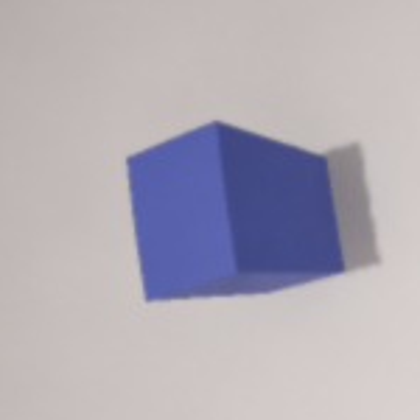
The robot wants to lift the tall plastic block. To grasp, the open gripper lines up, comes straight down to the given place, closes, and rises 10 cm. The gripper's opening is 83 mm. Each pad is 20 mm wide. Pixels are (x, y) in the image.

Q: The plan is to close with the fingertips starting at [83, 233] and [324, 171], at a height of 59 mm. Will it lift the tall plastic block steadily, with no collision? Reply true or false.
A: true
